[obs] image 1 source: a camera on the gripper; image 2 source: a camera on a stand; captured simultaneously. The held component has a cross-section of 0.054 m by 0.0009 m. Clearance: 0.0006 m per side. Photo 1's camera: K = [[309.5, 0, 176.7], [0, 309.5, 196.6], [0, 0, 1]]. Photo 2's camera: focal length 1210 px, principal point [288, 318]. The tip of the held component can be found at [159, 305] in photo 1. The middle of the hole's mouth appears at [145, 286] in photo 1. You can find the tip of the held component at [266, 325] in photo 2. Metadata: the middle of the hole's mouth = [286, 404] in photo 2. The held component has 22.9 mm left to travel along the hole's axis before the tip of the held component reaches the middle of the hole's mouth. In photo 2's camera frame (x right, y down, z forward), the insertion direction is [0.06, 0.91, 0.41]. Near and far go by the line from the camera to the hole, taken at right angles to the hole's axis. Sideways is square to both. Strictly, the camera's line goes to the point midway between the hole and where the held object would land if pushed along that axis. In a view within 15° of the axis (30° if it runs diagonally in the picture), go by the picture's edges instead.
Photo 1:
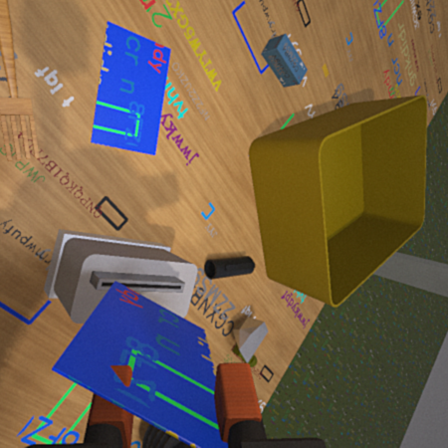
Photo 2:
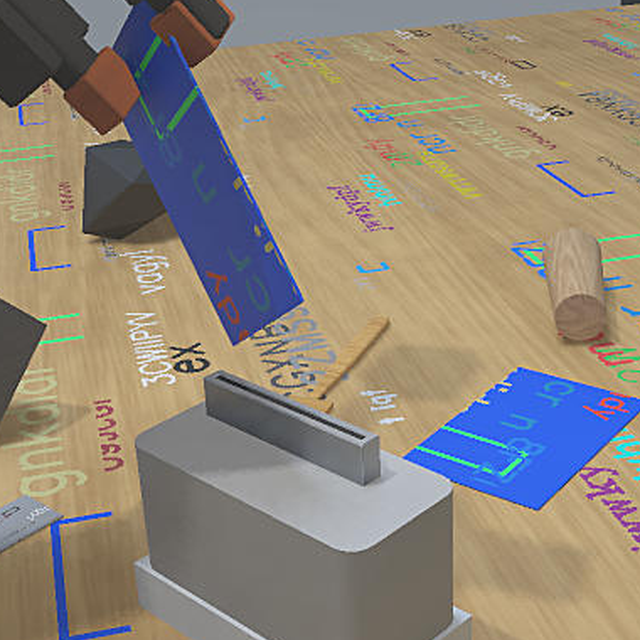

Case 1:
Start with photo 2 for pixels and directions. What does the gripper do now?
Tilt the held component's tail end 22° to the right and 27° nearer to the camera, pivoting on its tip. Turn it 15° anticlockwise, as seen from its tail end. Shift the held component 4 mm to the right and 1 mm nearer to the camera. Then guide it straight in.

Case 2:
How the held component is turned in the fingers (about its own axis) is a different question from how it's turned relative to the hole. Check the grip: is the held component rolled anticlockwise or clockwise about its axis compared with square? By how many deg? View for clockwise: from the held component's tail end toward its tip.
Clockwise, 30°
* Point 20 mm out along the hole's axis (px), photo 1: [162, 299]
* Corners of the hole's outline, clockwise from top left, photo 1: [103, 282], [181, 286], [180, 289], [102, 286]
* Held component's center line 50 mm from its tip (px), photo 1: [154, 351]
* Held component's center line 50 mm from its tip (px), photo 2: [181, 153]
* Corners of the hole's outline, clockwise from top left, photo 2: [215, 376], [220, 374], [365, 435], [360, 438]
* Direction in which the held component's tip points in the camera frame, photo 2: [0.44, 0.90, -0.04]
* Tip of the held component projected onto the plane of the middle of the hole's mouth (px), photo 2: [272, 404]
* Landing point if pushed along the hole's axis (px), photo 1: [139, 289]
